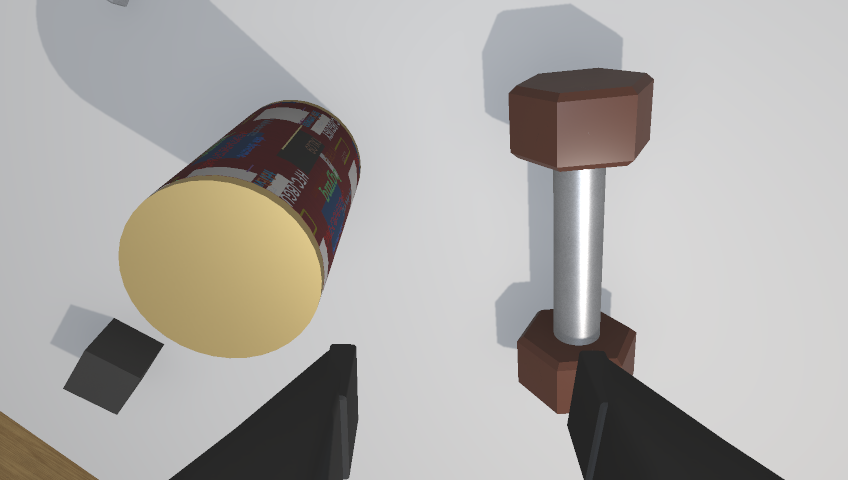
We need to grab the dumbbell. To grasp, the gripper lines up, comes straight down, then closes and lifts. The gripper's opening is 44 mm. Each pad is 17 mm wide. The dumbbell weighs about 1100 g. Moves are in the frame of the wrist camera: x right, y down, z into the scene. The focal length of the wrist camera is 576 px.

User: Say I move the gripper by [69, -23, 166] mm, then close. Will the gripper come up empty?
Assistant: Yes

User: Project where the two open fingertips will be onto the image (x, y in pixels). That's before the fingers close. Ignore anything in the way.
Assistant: [537, 252] and [626, 254]

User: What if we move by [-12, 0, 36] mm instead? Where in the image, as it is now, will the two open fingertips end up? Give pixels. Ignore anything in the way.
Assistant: [330, 349] and [494, 353]

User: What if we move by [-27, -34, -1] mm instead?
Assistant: [222, 217] and [438, 223]

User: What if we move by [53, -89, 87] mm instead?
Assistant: [533, 72] and [656, 76]

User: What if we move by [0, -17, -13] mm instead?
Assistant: [349, 306] and [591, 312]

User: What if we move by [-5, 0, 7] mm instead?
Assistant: [340, 376] and [543, 382]
